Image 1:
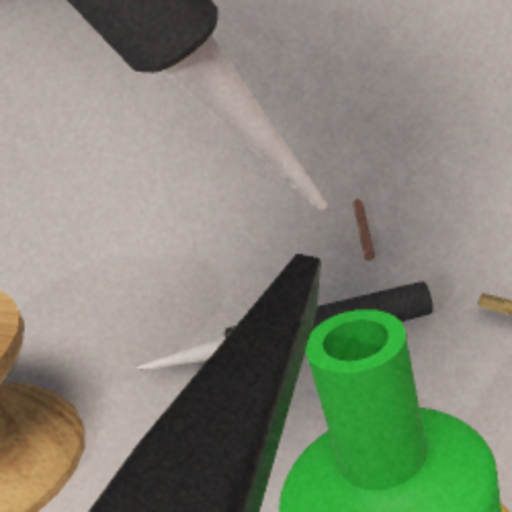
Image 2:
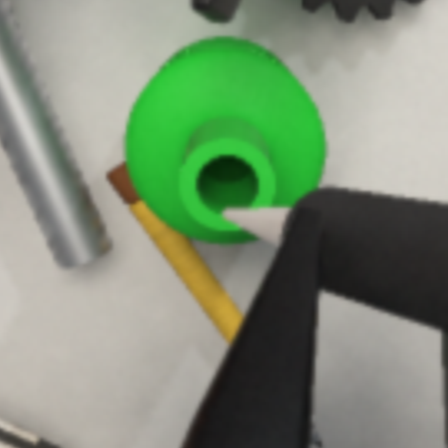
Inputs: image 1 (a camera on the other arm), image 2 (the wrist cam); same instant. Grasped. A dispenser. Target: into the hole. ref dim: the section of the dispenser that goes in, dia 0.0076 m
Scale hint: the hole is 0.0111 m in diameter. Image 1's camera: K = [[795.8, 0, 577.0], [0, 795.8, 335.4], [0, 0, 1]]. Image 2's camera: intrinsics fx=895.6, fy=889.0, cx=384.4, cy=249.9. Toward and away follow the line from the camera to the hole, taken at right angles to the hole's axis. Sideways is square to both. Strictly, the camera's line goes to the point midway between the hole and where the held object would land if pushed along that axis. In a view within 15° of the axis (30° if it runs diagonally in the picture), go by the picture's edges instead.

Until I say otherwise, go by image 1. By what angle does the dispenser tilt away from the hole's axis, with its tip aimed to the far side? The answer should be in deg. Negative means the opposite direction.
2
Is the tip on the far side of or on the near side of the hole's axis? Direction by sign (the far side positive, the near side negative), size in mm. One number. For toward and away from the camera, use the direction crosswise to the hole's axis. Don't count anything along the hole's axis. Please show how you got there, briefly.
Tip at (323, 206), hole at (355, 339)
Gap along the axis ≈ 26.9 mm
Pushed straight in, it lands at (356, 344)
Its miss has a component of 4.3 px to the near side
Scale that way ≈ 3.59 px/mm
Offset = 4.3 / 3.59 = 1.2 mm
Final answer: -1.2
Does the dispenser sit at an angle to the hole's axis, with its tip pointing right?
yes
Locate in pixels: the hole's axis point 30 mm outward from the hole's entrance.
(318, 184)
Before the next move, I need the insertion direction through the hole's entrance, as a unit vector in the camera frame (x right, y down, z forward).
[0.01, 0.77, 0.64]
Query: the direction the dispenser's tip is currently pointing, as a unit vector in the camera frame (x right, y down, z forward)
[0.39, 0.58, 0.71]
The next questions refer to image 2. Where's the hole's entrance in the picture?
(227, 185)
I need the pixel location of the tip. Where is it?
(227, 214)
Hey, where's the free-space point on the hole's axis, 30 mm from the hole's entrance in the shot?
(228, 227)
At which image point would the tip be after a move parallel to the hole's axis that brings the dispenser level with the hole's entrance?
(227, 178)
